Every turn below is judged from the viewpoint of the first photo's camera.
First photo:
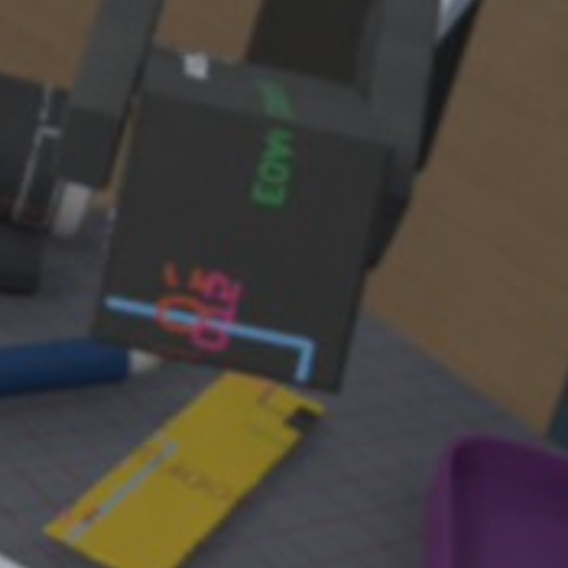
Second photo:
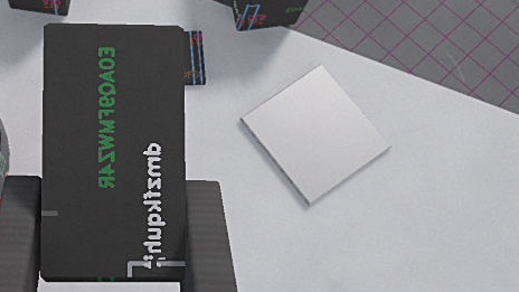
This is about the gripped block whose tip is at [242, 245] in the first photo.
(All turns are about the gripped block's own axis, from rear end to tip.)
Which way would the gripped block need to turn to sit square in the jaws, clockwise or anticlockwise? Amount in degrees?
4 degrees clockwise

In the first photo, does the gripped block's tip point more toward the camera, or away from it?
toward
